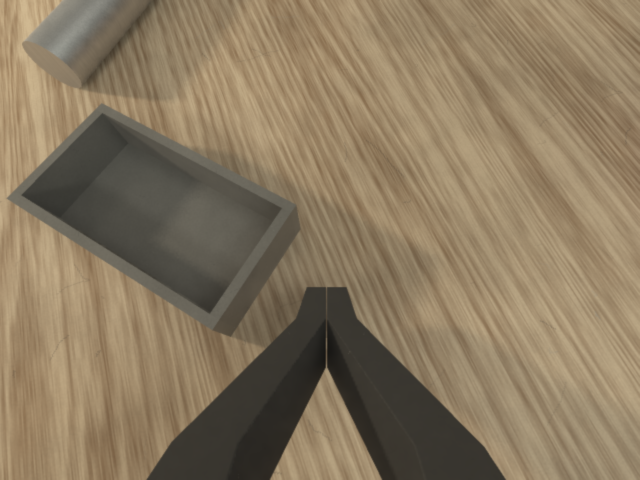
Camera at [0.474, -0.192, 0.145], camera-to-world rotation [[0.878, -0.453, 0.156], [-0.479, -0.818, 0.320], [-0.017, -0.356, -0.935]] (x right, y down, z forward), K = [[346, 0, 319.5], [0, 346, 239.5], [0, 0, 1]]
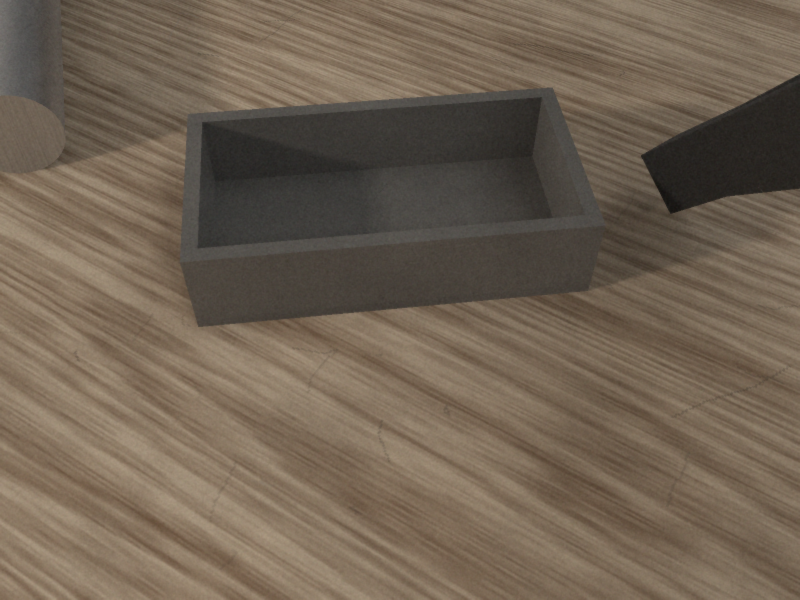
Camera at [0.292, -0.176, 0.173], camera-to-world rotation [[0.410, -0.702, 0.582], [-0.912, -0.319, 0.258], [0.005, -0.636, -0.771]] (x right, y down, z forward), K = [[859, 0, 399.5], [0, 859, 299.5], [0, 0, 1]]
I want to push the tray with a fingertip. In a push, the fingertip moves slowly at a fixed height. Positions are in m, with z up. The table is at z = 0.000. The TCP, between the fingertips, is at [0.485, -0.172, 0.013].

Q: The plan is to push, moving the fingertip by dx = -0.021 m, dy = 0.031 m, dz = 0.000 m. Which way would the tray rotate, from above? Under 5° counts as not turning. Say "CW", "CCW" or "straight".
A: straight

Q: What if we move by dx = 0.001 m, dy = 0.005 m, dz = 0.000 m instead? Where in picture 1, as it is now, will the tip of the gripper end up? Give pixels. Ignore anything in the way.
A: [321, 295]
